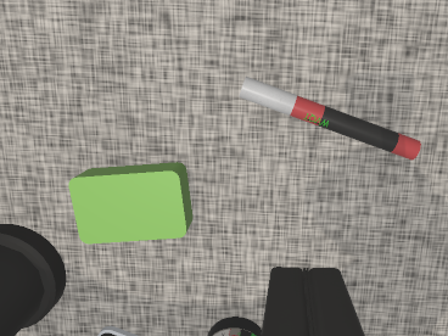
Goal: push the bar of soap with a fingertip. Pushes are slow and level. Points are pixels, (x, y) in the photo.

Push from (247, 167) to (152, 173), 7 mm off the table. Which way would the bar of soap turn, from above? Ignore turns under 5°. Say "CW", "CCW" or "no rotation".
CCW
